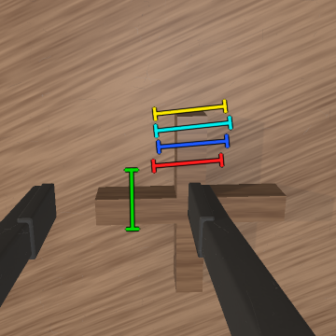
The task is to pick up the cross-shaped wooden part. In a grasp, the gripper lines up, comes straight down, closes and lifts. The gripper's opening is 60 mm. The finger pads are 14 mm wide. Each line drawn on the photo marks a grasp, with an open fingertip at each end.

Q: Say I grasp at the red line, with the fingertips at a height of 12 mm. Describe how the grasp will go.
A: It's held firmly, and lifts cleanly.
